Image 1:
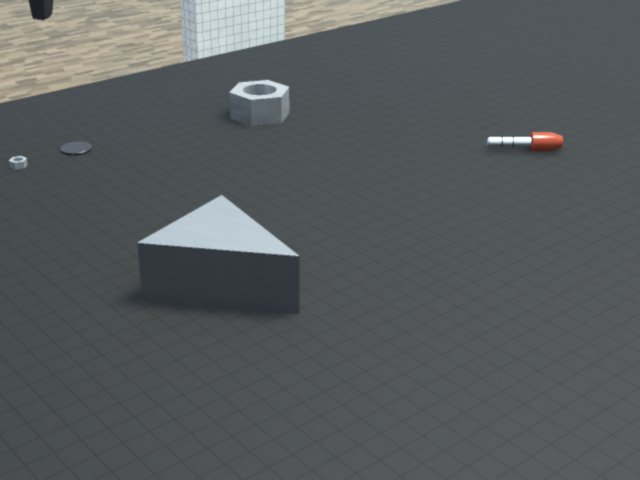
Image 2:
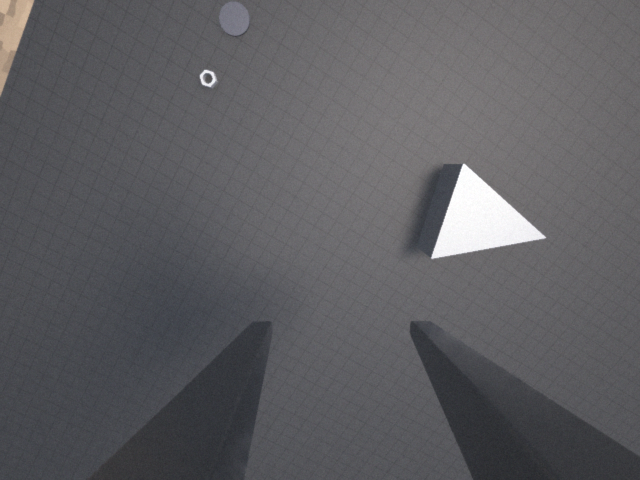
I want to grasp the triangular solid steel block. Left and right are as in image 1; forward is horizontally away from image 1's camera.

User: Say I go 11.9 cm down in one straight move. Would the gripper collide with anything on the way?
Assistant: No.
